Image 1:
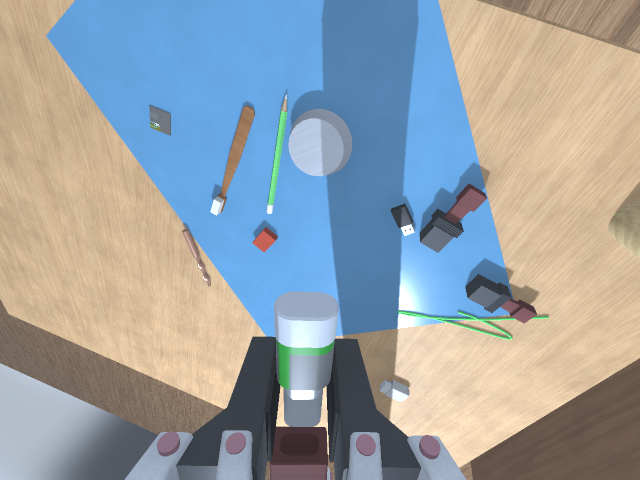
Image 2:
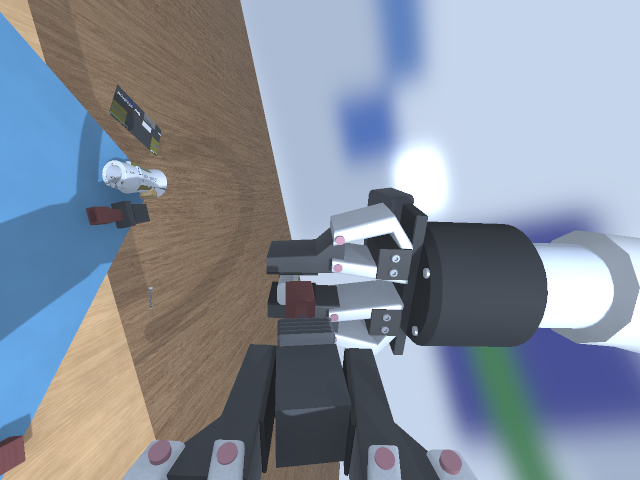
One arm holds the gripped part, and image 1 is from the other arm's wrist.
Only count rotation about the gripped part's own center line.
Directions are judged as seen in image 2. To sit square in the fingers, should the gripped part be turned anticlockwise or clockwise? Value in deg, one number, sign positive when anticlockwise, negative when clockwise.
0
